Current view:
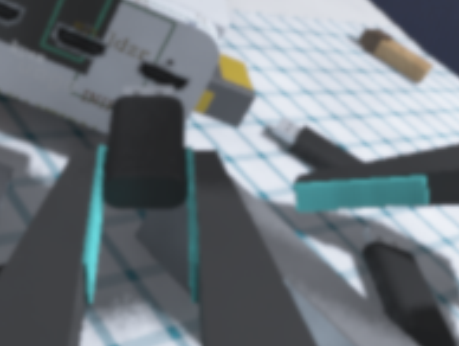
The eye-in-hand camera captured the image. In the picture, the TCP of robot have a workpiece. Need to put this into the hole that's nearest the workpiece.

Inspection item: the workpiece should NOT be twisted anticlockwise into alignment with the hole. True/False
True
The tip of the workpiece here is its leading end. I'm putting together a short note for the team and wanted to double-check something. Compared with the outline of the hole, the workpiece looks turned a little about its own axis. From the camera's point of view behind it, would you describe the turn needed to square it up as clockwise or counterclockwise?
Clockwise
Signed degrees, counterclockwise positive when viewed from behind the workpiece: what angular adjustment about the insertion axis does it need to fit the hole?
-24.8
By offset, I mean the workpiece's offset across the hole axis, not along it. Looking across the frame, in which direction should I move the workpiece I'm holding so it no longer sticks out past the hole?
To the right.
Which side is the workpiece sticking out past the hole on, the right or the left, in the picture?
left
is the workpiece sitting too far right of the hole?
no
